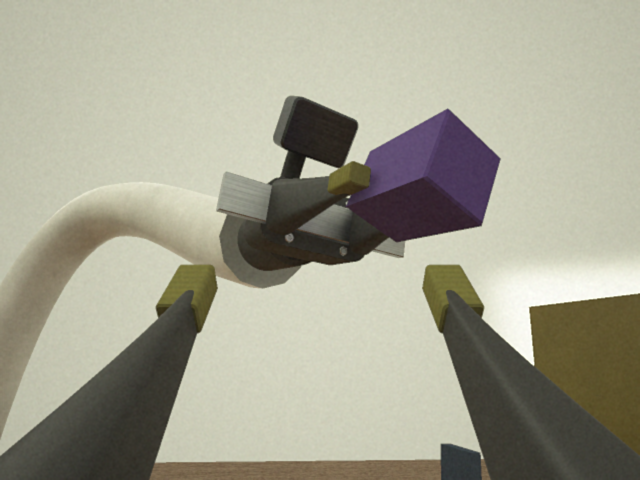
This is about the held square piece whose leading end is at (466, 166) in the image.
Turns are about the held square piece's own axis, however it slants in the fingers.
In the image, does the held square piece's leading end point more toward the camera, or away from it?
toward
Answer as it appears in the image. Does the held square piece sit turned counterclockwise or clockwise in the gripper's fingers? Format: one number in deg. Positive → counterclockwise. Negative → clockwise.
-17
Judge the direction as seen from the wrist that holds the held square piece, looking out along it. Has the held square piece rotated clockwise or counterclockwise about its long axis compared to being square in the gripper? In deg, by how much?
counterclockwise, 17 deg
